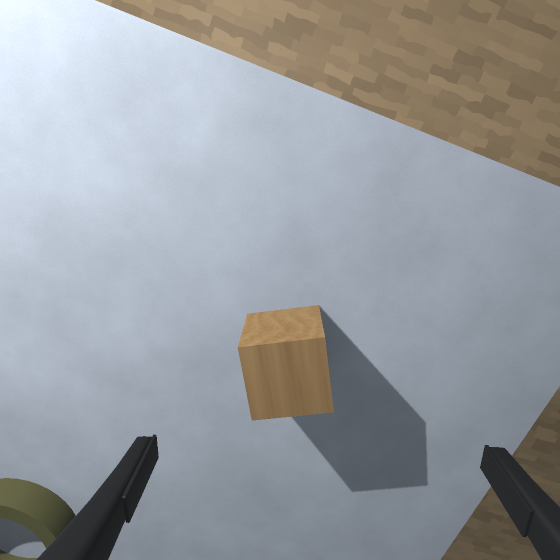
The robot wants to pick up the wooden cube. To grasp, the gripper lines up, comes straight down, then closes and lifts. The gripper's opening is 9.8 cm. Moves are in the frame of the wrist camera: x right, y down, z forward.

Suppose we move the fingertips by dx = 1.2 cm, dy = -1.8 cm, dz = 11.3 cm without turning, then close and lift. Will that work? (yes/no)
no

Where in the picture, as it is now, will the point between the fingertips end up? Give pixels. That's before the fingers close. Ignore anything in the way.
(319, 335)

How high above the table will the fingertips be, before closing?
3.1 cm
